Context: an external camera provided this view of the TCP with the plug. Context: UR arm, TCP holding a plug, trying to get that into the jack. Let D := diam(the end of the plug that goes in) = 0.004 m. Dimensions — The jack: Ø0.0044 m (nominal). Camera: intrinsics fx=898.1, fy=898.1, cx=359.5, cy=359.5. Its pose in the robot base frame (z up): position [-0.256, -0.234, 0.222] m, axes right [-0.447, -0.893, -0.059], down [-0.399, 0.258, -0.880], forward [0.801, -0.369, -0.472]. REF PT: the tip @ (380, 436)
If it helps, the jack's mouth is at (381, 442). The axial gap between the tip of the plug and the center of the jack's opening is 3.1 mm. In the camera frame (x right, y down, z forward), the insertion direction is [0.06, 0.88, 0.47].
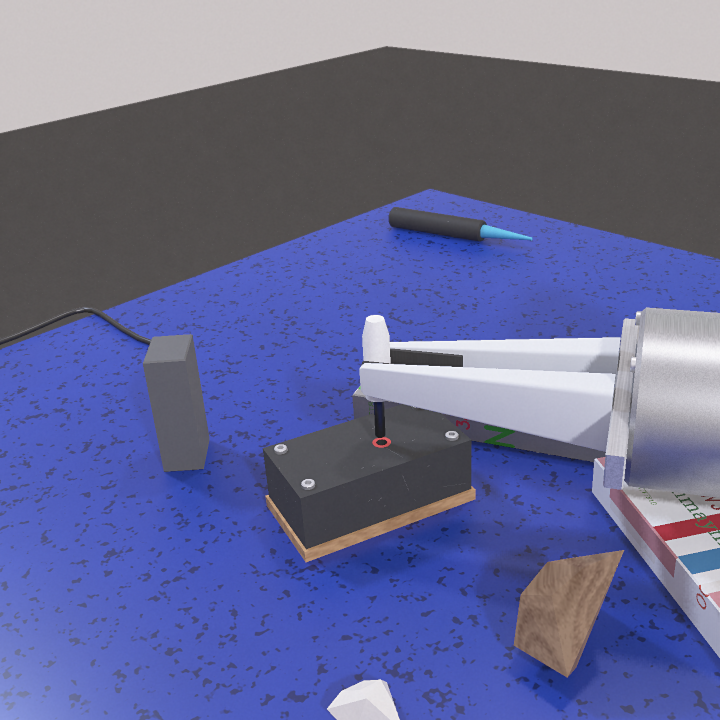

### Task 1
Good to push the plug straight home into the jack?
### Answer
Yes. It's lined up and straight, so push it straight in.
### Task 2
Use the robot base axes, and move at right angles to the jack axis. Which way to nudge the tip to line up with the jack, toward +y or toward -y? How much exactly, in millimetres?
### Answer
1 mm -y
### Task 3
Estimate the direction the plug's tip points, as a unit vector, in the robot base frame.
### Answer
[-0.02, 0.02, -1.00]
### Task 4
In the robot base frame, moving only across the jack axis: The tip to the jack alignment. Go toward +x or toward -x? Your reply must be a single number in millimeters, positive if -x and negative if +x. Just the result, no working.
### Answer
0
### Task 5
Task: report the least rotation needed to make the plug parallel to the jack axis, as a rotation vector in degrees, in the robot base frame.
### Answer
[-1, -1, 0]
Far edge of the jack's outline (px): (381, 439)
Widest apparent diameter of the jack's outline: 11 px
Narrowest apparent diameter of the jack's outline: 6 px
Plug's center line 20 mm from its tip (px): (378, 391)
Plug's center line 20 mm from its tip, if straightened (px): (377, 391)
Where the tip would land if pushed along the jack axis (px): (380, 443)
